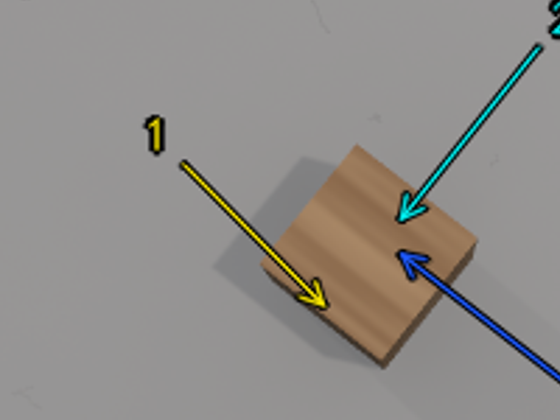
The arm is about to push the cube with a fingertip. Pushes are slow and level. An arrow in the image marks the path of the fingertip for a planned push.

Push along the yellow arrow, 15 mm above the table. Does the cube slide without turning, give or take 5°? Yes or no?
No
